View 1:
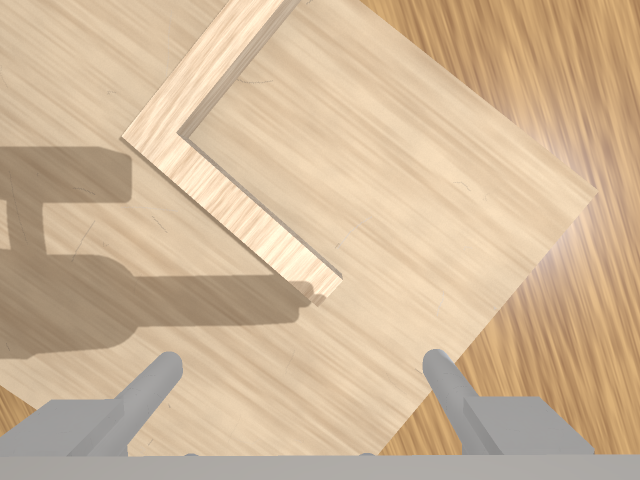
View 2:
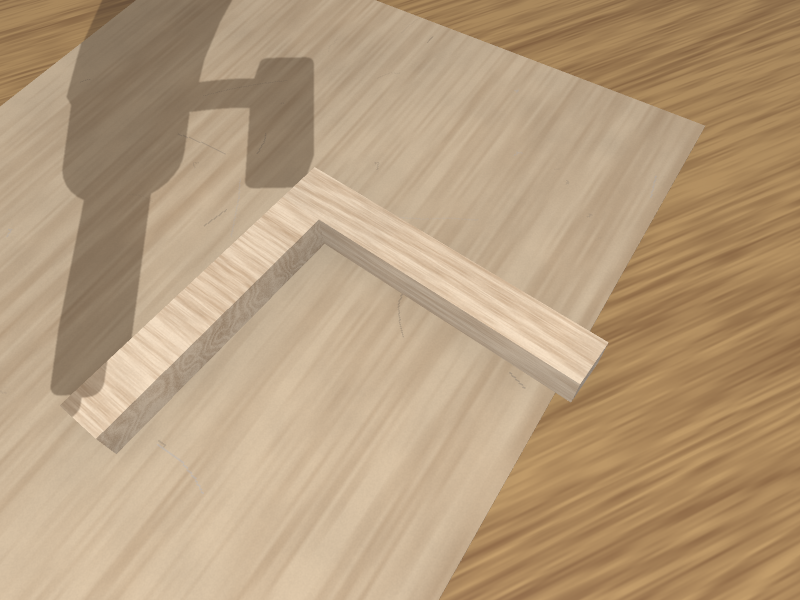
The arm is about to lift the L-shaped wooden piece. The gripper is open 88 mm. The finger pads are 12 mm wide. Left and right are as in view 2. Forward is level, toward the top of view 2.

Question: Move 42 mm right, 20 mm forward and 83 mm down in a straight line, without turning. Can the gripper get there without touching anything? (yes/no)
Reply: yes
